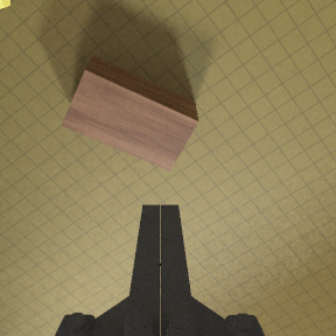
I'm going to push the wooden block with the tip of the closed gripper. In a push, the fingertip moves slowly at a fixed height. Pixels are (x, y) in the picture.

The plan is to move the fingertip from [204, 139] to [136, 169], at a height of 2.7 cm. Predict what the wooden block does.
It slides, and turns clockwise by about 30° (seen from above).
